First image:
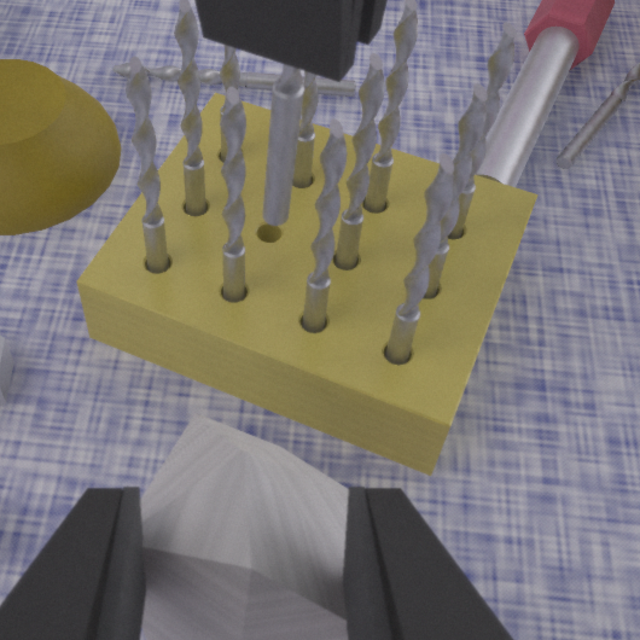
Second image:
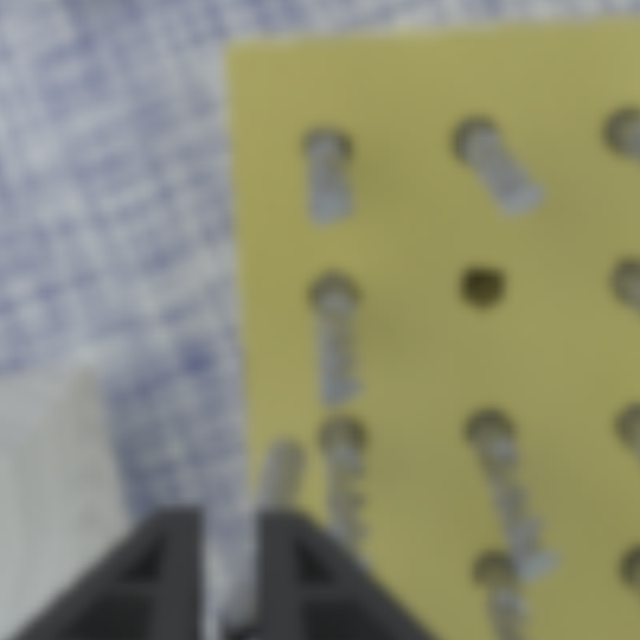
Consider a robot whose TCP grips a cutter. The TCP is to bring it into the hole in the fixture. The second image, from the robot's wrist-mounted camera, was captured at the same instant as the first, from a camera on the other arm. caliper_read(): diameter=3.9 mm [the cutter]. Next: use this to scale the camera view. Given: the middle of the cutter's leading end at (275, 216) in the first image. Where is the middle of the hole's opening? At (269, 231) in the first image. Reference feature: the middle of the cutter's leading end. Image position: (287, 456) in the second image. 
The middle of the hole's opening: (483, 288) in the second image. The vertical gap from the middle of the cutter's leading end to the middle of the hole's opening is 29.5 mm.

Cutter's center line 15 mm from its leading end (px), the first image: (282, 149)
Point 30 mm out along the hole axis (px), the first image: (274, 109)
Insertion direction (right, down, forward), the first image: [-0.01, 0.58, 0.81]
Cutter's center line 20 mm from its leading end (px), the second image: (266, 535)
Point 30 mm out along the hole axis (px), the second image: (512, 347)
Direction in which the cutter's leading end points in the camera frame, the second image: [0.19, -0.20, 0.96]
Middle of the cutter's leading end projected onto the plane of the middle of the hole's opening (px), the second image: (289, 384)
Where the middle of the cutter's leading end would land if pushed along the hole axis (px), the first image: (269, 330)
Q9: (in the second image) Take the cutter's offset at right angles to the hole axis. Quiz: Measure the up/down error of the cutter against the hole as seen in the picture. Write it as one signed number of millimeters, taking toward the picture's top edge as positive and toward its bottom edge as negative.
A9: -11 mm
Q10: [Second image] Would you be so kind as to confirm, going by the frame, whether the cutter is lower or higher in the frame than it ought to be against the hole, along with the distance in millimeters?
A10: Lower, 11 mm
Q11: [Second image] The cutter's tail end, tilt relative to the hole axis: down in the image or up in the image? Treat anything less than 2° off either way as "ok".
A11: Down
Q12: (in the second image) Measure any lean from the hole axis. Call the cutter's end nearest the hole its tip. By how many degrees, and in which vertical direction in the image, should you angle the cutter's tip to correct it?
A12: 4° down
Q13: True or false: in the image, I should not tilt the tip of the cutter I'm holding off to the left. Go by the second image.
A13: False
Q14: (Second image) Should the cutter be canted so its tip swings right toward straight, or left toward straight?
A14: Left
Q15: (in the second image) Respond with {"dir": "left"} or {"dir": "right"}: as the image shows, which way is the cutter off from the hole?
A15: {"dir": "left"}
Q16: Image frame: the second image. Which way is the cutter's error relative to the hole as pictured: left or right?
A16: Left
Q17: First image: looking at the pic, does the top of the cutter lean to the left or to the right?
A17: right
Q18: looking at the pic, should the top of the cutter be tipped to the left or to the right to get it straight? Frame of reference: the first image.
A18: left
